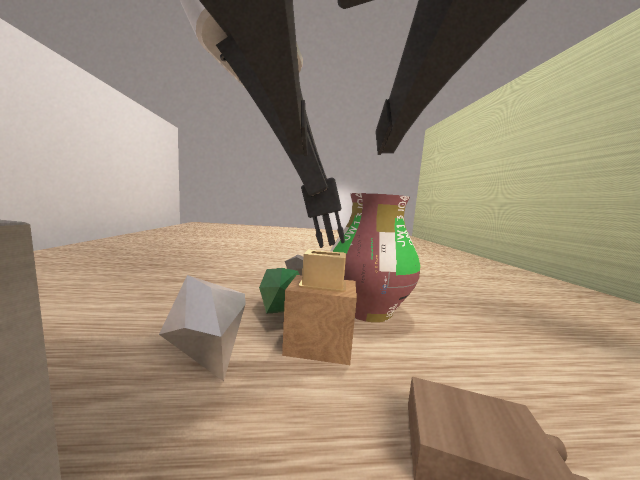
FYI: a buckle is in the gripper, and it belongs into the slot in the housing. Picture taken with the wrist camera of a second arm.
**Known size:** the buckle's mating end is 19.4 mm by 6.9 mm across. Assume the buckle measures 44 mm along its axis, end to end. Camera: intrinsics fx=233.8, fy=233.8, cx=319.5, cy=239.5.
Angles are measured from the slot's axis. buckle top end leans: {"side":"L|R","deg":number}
{"side":"L","deg":17.4}
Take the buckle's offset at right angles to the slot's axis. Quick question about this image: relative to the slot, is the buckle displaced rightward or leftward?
It's displaced rightward.
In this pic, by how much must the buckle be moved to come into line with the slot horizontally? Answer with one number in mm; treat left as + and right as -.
+4.5 mm
